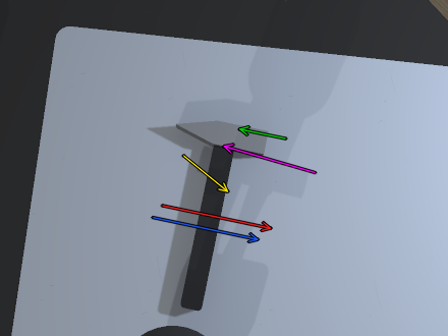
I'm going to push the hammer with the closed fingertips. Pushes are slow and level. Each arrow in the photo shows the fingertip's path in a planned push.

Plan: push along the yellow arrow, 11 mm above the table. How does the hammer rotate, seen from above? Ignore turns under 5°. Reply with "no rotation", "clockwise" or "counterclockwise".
counterclockwise
